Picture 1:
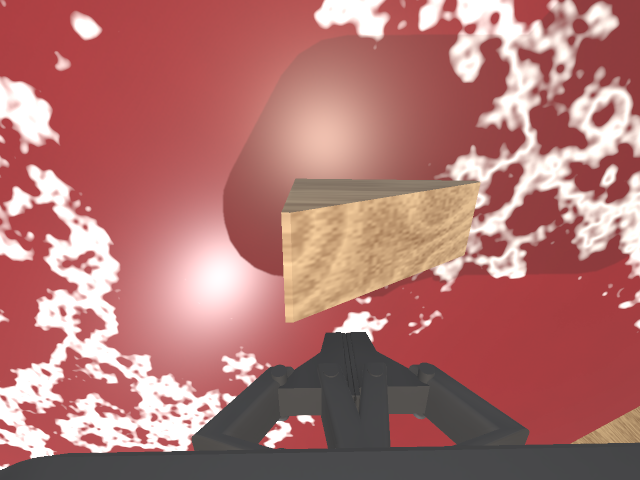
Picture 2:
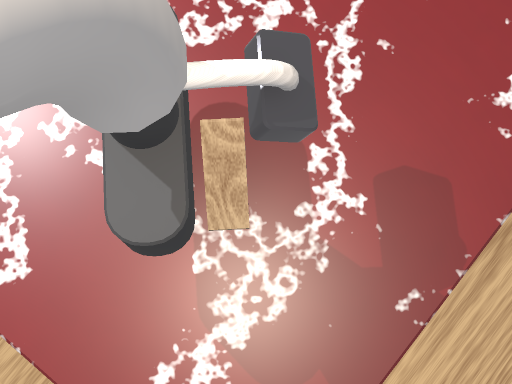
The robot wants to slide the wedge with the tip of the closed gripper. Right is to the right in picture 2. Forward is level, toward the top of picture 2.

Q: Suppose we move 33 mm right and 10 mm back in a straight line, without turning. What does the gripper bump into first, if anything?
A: The wedge
